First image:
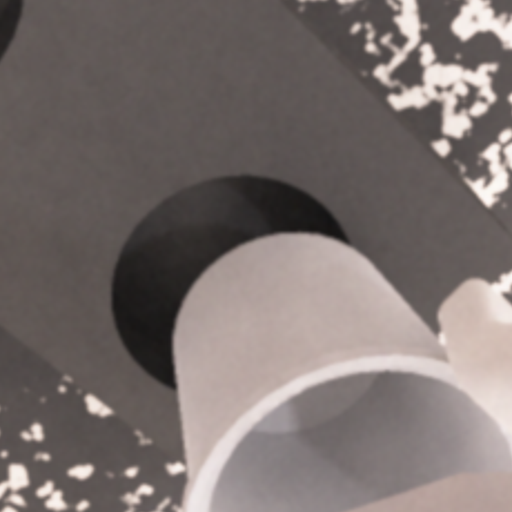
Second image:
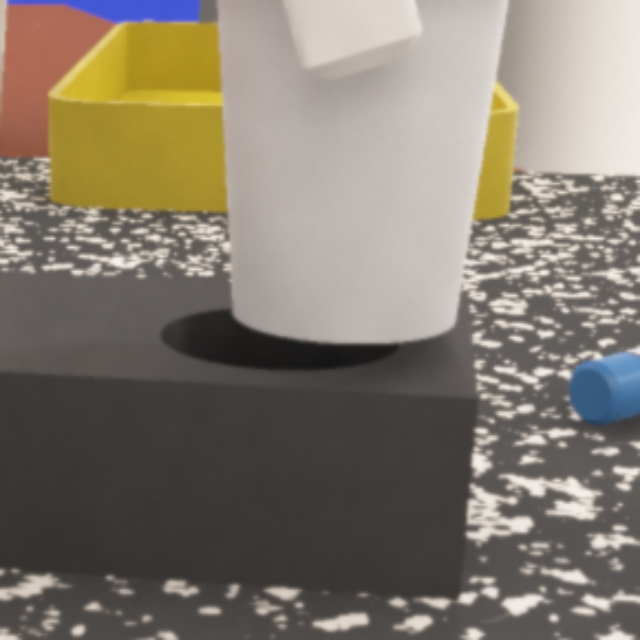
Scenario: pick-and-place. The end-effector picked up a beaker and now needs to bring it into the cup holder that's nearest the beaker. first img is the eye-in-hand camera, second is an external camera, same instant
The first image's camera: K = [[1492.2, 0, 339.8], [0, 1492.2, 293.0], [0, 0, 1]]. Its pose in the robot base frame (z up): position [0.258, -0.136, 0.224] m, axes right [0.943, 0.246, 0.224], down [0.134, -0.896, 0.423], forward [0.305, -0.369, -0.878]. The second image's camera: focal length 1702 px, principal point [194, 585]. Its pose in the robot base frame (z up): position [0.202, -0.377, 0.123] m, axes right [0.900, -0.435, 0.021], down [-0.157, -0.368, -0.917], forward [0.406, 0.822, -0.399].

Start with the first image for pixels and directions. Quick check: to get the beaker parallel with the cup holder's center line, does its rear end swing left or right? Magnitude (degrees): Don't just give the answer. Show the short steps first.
Leading end at [286, 337]
30 mm back along its center line: [346, 471]
If it were straight, that would be at [344, 473]
The difference has a component of 2.9 px right
At about 10.11 px/mm, that's 2.9 / 10.11 = 0.3 mm
Its rear end leans asin(0.3 / 30) = 1° that way, so its leading end points left
So: left, 1 degree
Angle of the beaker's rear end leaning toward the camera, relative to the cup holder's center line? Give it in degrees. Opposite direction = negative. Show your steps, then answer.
If it were straight, the beaker would be seen about 29° from end-on
It's seen about 29° from end-on
Its rear end leans 29 - 29 = 0°
So: 0
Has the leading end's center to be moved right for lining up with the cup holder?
no
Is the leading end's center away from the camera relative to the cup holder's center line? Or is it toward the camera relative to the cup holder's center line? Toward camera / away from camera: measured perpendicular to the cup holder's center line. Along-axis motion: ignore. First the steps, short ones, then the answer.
The first image: leading end at [286, 337], cup holder at [235, 291]
The second image: leading end at [343, 315], cup holder at [280, 336]
Let g be the gap along the axis, d the offset away from the first image's camera, and s the offset to the right in the first image
s ≈ 3.4 mm
In the first image it looks 7.1 mm out along the axis: 0.45 g + 0.89 d - 0.02 s = 7.1
In the second image it looks 2.8 mm out along the axis: 0.97 g - 0.12 d + 0.23 s = 2.8
Solving: g = 2.9 mm, d = 6.6 mm
So: away
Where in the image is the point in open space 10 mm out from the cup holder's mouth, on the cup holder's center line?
[250, 329]
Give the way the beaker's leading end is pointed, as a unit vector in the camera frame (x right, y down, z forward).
[-0.23, -0.41, 0.88]
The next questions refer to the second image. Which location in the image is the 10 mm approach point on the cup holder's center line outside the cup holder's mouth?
[283, 254]
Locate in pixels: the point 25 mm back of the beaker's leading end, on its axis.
[355, 99]
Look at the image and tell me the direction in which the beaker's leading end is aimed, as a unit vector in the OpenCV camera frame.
[-0.02, 0.92, 0.39]
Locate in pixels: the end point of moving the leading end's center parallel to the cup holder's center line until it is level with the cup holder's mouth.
[342, 339]
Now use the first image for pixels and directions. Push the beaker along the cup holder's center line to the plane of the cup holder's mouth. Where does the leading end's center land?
[281, 326]
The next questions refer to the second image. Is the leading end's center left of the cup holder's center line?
no
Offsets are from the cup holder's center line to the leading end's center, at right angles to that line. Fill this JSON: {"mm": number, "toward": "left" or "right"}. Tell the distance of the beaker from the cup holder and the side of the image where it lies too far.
{"mm": 7.4, "toward": "right"}
